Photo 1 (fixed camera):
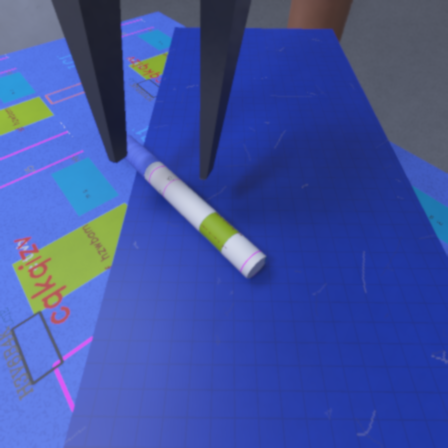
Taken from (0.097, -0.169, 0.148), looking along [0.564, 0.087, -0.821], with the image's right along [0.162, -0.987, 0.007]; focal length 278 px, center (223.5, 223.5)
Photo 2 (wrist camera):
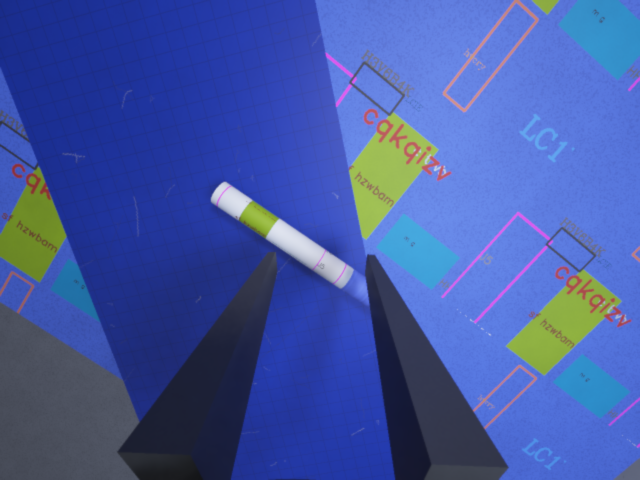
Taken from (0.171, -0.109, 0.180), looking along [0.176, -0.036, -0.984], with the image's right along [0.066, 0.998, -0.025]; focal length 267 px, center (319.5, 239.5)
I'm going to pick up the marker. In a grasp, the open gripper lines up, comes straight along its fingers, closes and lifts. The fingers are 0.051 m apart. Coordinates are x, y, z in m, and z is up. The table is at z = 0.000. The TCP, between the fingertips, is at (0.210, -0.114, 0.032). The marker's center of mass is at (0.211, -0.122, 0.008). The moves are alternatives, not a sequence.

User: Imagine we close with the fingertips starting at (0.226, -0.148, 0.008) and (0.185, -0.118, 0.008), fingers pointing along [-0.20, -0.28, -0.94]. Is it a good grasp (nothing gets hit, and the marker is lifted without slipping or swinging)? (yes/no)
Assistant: yes

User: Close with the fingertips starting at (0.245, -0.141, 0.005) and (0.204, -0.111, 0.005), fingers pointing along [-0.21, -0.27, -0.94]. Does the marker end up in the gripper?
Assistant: Yes

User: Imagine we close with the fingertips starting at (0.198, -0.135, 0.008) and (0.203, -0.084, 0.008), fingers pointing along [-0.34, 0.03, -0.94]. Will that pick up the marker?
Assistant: No

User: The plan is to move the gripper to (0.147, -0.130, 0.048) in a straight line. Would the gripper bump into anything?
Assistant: No.

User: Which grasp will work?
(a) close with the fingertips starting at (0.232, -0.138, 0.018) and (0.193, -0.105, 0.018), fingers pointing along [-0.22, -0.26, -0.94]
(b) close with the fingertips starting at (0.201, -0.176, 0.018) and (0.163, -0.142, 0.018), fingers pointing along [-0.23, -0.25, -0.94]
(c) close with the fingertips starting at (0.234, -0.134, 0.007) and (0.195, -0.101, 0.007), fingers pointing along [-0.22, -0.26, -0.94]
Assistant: (c)

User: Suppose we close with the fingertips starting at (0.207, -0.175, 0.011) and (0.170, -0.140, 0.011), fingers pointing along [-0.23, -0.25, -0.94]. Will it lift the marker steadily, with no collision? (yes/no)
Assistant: yes

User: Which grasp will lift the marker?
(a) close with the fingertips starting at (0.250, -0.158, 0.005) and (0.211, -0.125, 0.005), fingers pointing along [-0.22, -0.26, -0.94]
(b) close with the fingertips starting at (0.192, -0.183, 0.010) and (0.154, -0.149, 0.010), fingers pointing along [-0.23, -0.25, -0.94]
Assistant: (b)

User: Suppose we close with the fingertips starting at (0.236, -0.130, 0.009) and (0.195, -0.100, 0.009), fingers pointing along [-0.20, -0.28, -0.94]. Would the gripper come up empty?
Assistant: No
